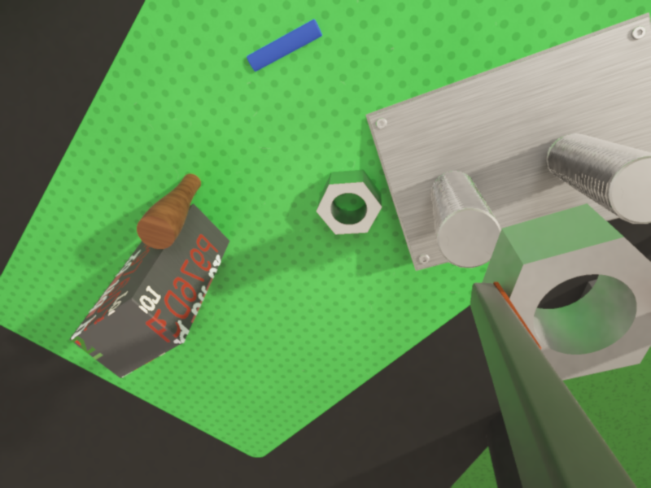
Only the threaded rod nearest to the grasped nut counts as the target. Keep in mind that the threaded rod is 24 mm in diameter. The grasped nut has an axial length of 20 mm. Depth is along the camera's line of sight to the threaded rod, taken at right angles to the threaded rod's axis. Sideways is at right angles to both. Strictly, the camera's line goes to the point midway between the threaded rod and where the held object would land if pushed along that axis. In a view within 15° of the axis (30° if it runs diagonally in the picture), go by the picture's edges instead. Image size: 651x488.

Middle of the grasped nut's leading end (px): [554, 274]
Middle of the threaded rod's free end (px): [469, 239]
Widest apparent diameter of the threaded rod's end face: 61 px
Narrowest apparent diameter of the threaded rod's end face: 56 px
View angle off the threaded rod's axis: 18°
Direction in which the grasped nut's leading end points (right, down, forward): [0.07, -0.46, 0.89]
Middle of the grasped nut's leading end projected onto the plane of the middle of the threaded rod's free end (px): [526, 235]
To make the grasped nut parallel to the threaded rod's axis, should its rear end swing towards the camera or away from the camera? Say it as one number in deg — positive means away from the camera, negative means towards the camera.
-11
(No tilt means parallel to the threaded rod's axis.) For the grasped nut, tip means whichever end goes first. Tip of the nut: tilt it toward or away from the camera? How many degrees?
Away, 11°
